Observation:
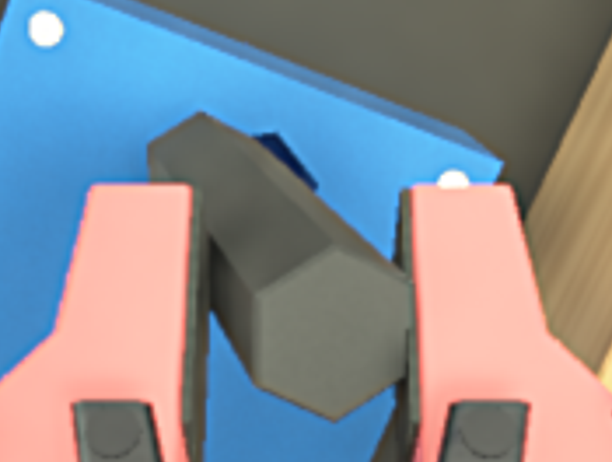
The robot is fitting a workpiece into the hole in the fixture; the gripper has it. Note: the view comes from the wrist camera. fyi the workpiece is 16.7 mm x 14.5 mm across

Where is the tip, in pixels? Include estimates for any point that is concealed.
[201, 170]
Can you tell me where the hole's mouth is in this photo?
[251, 195]
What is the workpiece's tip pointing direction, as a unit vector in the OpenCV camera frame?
[-0.24, -0.27, 0.93]
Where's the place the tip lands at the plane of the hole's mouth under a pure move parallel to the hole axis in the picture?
[200, 167]
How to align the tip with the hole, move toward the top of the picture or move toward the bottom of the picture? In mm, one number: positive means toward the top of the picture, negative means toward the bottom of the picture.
-4
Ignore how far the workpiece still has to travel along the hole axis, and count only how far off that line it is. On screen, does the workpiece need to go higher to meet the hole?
No
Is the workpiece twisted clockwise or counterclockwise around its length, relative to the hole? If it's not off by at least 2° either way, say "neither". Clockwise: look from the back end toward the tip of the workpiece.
Counterclockwise
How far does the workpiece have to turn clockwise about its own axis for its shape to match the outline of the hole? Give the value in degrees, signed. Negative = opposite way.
22
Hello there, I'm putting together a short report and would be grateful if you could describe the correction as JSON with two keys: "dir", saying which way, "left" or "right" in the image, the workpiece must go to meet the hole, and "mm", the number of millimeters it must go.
{"dir": "right", "mm": 7}
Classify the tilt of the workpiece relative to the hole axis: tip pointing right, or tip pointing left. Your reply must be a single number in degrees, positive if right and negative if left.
-7
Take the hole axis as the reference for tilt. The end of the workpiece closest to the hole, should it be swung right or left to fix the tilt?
It should be swung right.
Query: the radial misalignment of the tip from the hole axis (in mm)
8 mm
